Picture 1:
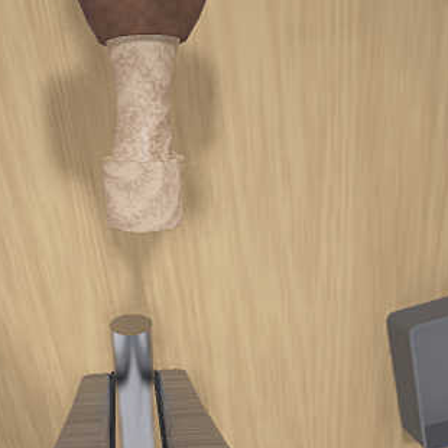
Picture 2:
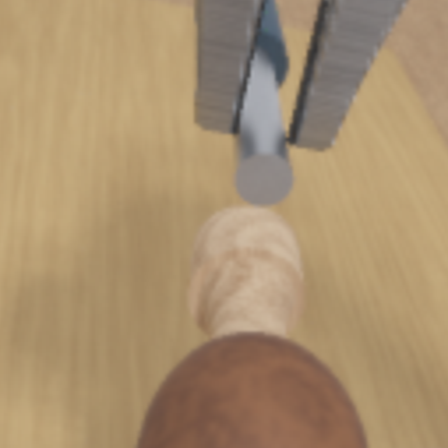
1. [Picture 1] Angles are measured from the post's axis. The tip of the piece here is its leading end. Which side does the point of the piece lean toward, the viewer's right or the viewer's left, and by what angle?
The viewer's left, 1.8°
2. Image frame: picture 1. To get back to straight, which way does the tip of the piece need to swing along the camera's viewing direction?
Toward the camera
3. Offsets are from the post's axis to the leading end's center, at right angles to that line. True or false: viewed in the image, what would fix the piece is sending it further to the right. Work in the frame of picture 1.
False
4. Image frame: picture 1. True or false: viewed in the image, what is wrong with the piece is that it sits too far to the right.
True
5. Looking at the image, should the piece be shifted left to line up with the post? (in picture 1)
Yes
